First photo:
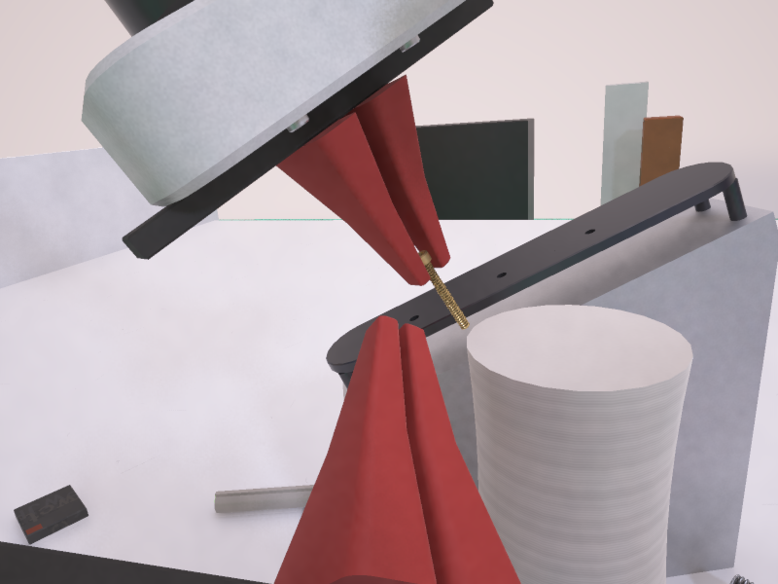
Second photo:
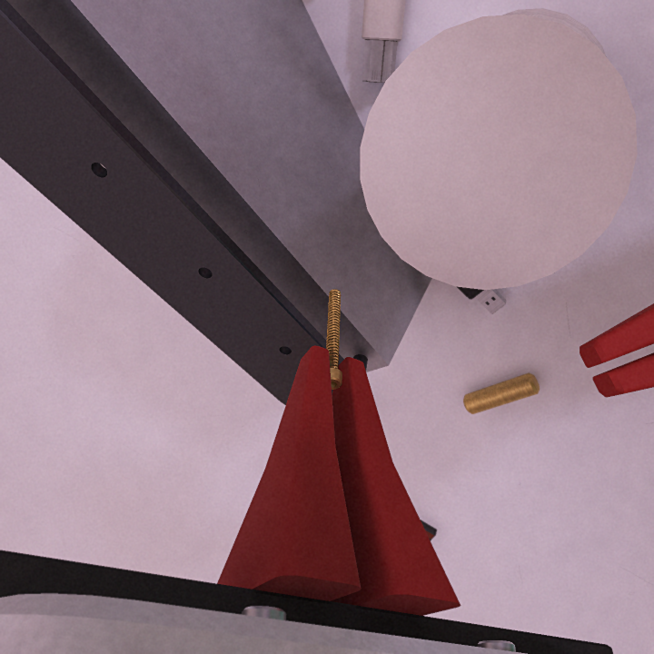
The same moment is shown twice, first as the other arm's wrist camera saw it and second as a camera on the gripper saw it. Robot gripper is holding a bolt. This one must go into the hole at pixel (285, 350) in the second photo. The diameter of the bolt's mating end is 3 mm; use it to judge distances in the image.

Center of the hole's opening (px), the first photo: (414, 318)
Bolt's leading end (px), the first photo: (465, 326)
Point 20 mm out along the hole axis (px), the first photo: (389, 267)
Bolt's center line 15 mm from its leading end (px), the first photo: (440, 287)
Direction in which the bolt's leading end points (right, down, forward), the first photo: [0.53, 0.77, 0.36]
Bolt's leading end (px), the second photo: (335, 292)
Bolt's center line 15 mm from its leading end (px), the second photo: (332, 340)
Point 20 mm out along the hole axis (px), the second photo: (269, 408)
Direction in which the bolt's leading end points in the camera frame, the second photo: [0.04, -0.77, 0.63]
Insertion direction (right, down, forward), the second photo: [0.16, -0.72, 0.67]
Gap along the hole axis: 1.2 mm
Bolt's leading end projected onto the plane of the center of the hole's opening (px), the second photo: (335, 289)
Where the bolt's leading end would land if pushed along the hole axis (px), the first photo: (467, 330)
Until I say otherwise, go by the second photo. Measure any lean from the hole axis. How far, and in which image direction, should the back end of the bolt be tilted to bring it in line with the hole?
7° to the left
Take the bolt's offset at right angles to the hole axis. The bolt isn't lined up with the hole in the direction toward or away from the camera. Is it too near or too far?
Too near
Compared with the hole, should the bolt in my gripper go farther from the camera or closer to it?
It should go farther from the camera.
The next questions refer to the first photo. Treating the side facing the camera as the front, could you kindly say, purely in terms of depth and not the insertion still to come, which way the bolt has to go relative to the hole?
Toward the back
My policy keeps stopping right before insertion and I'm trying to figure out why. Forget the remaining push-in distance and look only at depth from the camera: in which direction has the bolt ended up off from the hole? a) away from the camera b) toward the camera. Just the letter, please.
b
